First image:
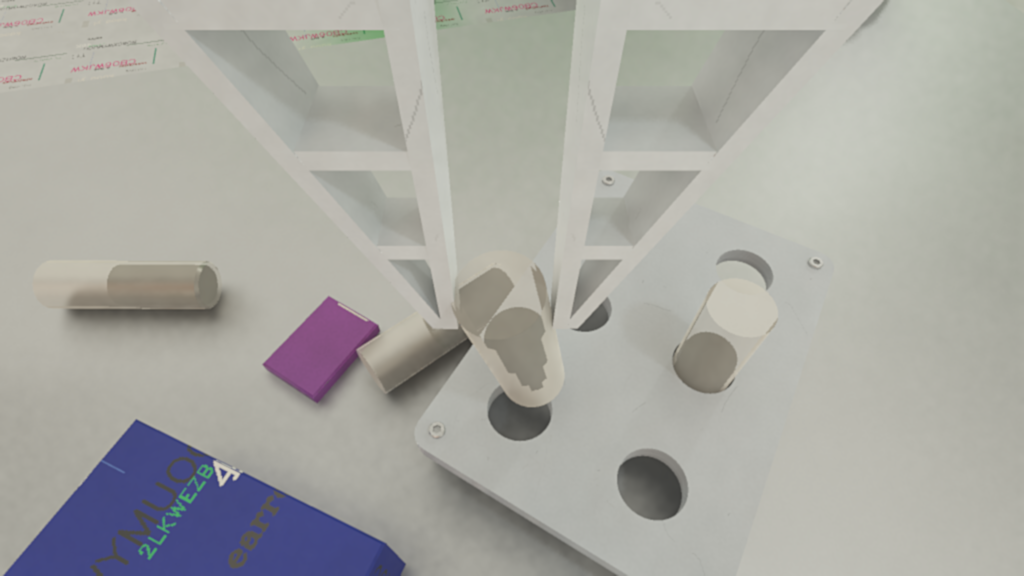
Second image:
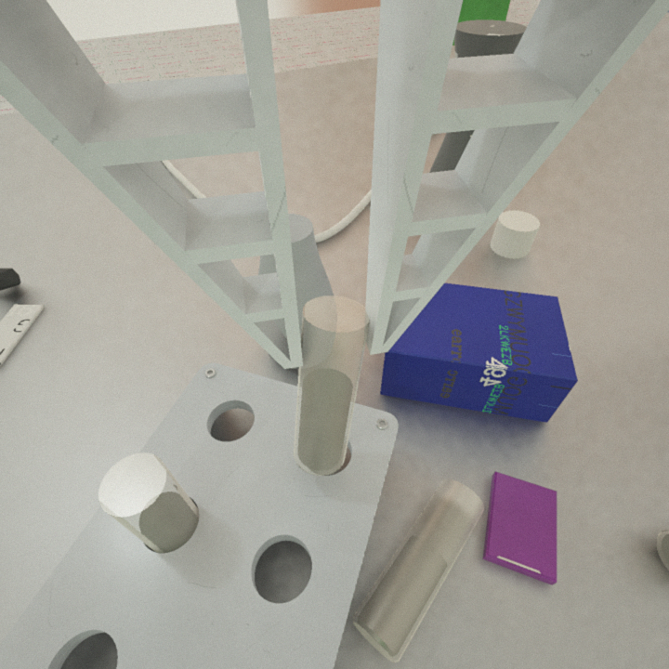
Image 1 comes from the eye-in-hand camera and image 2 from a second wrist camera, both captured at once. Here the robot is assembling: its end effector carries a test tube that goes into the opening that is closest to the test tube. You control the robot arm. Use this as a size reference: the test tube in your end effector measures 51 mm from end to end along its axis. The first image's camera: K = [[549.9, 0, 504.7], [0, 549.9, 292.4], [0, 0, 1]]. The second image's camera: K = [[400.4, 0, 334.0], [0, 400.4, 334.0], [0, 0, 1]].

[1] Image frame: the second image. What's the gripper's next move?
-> Swing the test tube's top 8° left and 12° to the near side, pivoting on its tip. Shift the test tube 2.5 mm right and 5.4 mm to the far side. Then slide it straight in.
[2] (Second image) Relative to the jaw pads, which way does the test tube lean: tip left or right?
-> left
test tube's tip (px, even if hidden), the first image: (532, 376)
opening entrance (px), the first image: (519, 409)
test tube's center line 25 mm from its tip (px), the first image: (519, 344)
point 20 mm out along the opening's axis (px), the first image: (521, 374)
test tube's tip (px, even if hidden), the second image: (319, 455)
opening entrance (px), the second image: (326, 451)
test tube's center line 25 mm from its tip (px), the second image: (326, 396)
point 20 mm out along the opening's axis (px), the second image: (324, 419)
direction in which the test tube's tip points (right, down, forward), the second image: [-0.10, 0.81, 0.57]
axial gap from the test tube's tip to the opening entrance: 8.5 mm
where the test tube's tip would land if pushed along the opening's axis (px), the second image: (320, 467)
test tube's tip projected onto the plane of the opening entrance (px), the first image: (531, 390)
